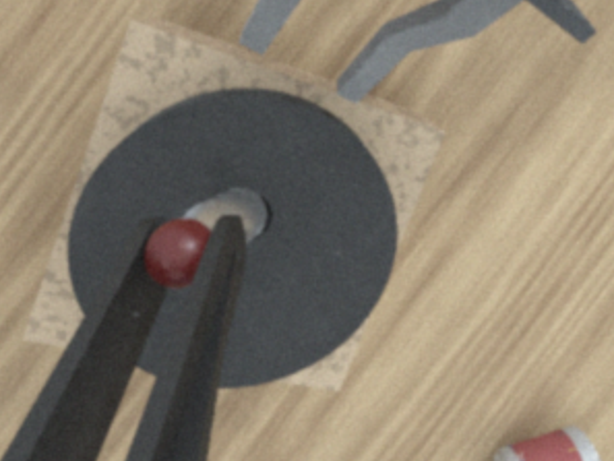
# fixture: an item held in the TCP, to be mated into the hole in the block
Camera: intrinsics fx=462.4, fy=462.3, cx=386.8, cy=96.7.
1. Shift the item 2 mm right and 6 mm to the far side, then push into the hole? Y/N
No. Swing the item's back end 16° right and 11° to the far side, pivoting on its leading end. Then make that move, and guide it straight in.
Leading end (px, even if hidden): [240, 214]
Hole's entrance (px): [245, 216]
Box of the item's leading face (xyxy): [215, 189, 265, 239]
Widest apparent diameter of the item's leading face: 50 px
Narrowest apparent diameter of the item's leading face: 49 px
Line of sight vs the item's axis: 21°
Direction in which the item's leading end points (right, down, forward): [0.00, 0.04, 1.00]
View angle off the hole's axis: 25°
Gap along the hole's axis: 11 mm
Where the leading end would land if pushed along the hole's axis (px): [242, 200]
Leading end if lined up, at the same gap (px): [243, 231]
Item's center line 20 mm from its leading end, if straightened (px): [235, 245]
